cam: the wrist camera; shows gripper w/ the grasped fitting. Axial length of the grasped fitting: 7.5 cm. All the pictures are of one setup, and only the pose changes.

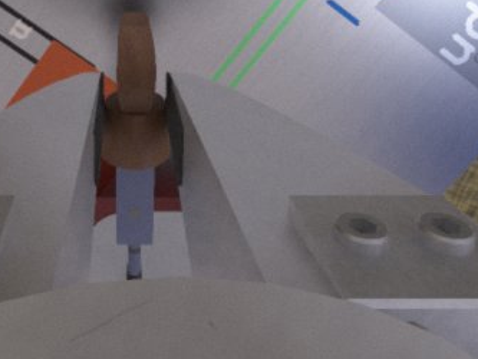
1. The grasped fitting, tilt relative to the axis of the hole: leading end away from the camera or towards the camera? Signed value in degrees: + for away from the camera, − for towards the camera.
0.0
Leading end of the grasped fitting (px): (134, 265)
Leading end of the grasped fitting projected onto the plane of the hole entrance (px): (134, 272)

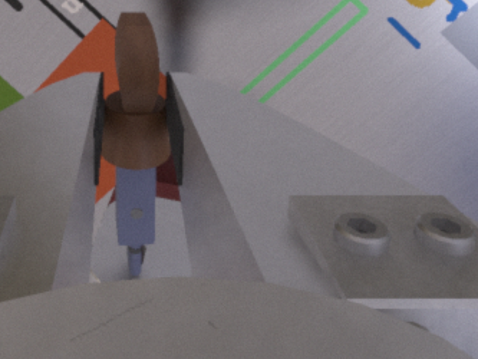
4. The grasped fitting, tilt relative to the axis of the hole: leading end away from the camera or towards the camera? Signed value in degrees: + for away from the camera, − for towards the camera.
-2.4
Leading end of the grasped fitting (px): (134, 265)
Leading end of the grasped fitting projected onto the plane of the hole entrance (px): (134, 267)

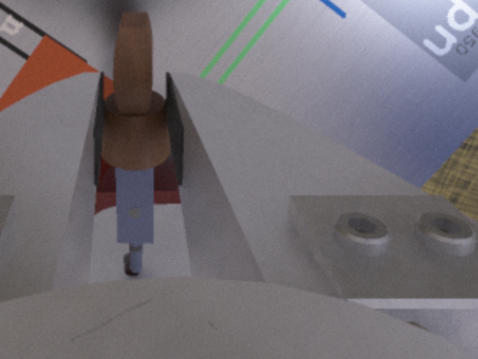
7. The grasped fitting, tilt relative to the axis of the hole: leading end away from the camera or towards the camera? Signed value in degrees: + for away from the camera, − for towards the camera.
1.6
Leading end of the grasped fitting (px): (136, 262)
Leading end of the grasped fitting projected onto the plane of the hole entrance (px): (136, 263)

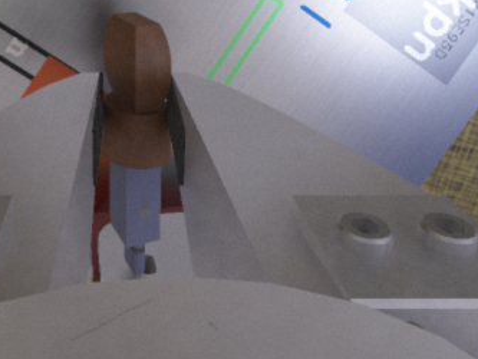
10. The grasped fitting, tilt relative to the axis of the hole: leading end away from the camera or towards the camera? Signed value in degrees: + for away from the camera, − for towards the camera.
6.6
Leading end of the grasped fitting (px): (134, 265)
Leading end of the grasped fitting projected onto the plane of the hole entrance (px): (134, 271)

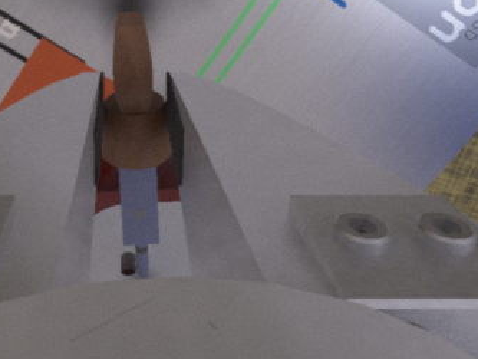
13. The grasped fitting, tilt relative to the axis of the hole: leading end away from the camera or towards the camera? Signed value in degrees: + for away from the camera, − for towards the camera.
0.0
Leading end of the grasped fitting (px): (142, 265)
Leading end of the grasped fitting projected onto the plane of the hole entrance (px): (142, 265)

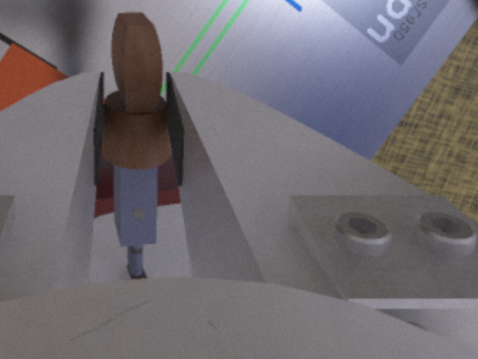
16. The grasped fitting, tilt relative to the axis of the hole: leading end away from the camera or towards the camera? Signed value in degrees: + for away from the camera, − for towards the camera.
-0.2
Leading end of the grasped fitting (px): (134, 266)
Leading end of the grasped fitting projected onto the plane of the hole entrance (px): (134, 266)
